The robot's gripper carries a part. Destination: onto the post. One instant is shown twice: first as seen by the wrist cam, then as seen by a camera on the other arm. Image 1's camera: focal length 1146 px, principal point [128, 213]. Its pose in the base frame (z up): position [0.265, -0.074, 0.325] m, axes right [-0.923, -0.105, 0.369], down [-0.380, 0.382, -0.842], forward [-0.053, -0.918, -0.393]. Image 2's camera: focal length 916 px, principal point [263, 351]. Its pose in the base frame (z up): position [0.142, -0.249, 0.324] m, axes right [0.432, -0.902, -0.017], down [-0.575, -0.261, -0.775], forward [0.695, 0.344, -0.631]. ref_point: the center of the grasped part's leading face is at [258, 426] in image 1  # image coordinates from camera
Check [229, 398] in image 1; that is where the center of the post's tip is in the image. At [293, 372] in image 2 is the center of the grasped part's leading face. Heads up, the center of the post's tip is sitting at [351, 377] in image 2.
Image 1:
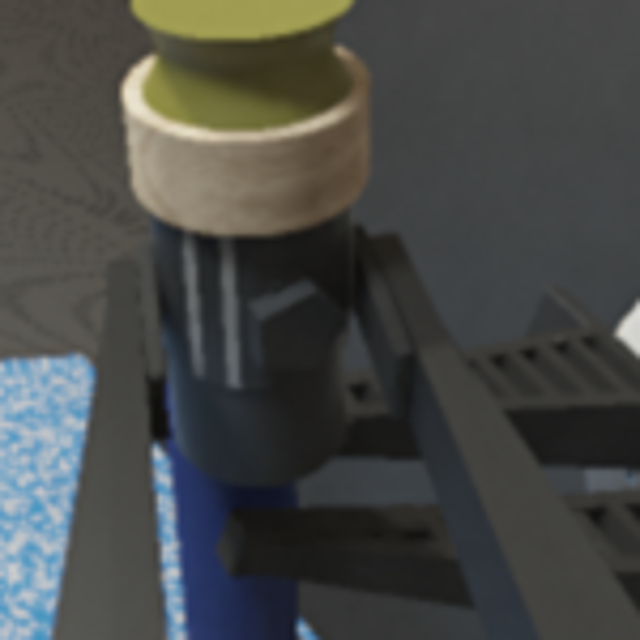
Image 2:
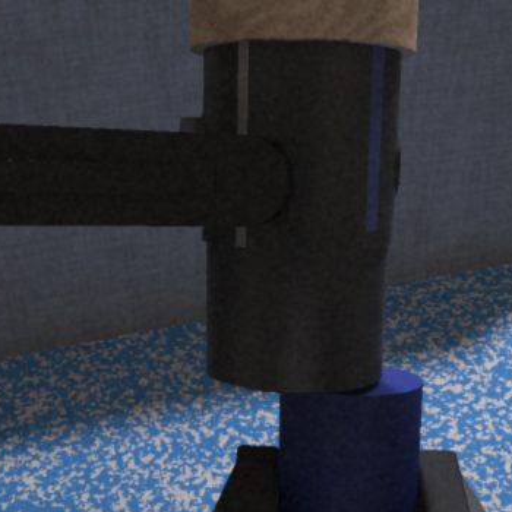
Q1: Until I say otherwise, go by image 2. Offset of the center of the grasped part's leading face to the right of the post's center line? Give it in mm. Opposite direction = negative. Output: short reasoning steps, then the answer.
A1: Leading end at [293, 372], post at [351, 377]
Gap along the axis ≈ 0.9 mm
Pushed straight on, it lands at [293, 379]
Its miss has a component of 57.8 px left
Scale that way ≈ 7.4 px/mm
Offset = 57.8 / 7.4 = 7.8 mm
=> -7.8
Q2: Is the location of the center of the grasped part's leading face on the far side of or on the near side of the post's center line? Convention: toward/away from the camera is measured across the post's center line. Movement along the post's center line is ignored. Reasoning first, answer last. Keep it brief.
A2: Image 2: leading end at [293, 372], post at [351, 377]
Image 1: leading end at [258, 426], post at [229, 398]
Let g be the gap along the axis, d the offset away from image 2's camera, and s the offset to the right in image 2
s ≈ -7.8 mm
In image 2 it looks 0.4 mm out along the axis: 0.97 g + 0.23 d + 0.01 s = 0.4
In image 1 it looks 3.9 mm across the axis (right is positive): -0.96 d - 0.28 s = 3.9
Solving: g = 0.9 mm, d = -1.8 mm
=> near side
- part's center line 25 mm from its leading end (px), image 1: [253, 280]
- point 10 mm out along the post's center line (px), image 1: [226, 344]
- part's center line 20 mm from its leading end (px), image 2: [297, 222]
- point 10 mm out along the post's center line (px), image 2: [354, 305]
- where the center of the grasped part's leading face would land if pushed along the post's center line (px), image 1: [258, 430]
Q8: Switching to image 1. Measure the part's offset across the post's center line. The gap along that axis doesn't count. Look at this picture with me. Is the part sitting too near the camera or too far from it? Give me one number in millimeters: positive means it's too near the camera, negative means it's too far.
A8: +6.9 mm
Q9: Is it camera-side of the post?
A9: Yes.
